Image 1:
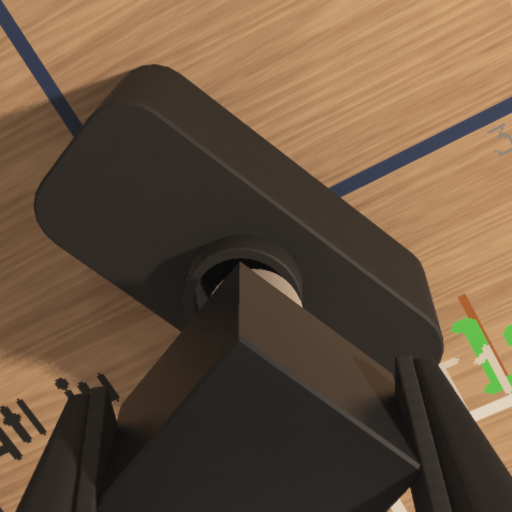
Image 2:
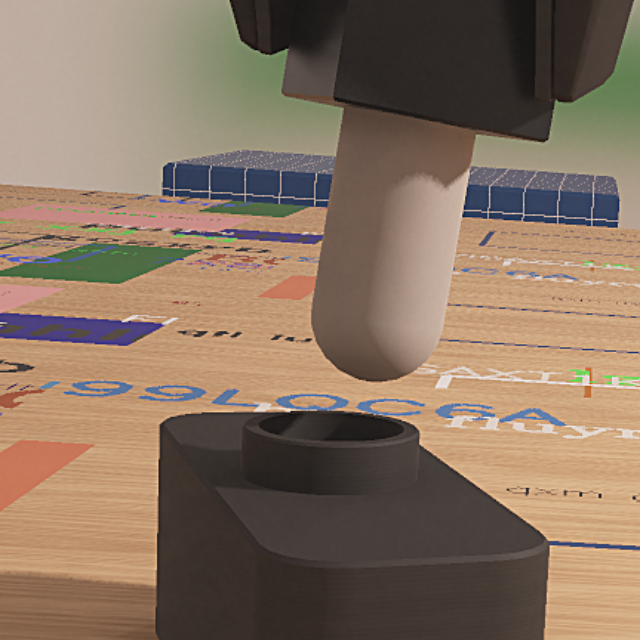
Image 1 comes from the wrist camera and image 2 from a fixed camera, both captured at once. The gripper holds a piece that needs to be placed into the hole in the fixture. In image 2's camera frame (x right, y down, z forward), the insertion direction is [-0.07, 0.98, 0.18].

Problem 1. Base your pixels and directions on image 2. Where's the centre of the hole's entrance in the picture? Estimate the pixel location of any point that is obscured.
(331, 426)

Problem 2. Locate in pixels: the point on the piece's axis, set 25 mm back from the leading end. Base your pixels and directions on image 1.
(255, 351)

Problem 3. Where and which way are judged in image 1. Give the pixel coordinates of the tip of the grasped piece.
(253, 300)

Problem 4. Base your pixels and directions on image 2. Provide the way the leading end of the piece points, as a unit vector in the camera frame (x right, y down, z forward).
[-0.18, 0.98, 0.11]

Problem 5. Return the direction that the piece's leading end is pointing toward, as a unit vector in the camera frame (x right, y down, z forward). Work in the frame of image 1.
[-0.03, -0.28, 0.96]

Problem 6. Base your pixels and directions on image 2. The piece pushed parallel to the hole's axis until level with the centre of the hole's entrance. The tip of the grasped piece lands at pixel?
(365, 425)

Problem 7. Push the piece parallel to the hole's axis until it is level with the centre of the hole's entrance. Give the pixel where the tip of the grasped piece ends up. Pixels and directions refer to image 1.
(255, 285)

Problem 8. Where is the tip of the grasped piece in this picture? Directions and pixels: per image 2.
(367, 379)

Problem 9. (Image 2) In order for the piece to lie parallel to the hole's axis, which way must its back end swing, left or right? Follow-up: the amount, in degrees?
7° left

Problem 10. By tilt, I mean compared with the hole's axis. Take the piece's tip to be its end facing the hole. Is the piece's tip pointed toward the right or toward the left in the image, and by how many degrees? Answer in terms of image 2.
Toward the left, 7°

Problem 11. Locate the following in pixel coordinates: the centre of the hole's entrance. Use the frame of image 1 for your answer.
(242, 302)

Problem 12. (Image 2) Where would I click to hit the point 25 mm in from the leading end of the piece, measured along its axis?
(394, 214)

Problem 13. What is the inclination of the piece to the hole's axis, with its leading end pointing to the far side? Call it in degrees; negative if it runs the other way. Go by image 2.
-3

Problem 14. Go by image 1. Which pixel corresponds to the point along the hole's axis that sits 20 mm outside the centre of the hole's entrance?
(235, 350)

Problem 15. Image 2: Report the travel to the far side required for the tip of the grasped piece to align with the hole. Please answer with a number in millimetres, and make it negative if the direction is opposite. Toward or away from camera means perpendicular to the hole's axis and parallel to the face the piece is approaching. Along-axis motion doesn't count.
-2

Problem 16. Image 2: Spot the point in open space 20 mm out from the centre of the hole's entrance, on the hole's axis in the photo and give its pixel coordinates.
(337, 293)

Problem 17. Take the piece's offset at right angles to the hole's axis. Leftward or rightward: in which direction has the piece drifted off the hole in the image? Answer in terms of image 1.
Rightward
